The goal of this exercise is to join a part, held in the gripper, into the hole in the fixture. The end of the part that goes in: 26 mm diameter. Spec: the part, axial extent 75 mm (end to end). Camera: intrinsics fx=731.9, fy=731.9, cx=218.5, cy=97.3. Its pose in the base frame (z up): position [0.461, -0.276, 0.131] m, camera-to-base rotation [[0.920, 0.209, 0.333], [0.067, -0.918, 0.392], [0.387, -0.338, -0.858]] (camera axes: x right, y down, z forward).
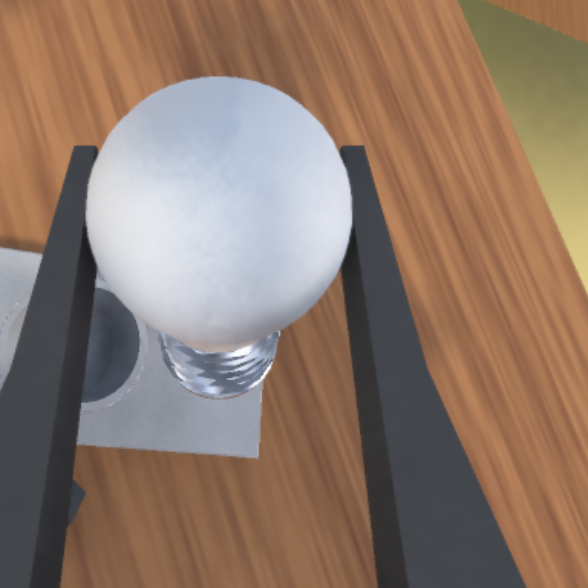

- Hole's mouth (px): [86, 343]
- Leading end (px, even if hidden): [219, 342]
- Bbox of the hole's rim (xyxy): [30, 286, 139, 402]
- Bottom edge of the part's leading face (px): [228, 396]
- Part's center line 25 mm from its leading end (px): [219, 288]
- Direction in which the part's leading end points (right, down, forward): [0.00, 0.66, 0.75]
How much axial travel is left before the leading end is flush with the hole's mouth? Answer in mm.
Unclear from nearly end-on: probably 16 to 36 mm. A look from the side would help.
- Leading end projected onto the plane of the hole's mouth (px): [172, 348]
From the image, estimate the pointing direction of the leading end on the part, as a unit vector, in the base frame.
[0.39, -0.32, -0.87]
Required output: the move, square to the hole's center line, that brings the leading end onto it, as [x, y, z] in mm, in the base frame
[-22.1, -0.7, 0.0]
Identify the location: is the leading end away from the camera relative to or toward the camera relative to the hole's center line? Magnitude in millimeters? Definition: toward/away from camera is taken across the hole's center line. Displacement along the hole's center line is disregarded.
22 mm away
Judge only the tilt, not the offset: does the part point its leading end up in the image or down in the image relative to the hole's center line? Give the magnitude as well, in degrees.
24° down
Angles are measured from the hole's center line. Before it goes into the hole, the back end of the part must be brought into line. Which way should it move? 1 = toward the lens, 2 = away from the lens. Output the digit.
2
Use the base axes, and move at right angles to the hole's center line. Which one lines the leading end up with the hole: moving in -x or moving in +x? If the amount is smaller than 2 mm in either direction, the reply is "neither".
-x
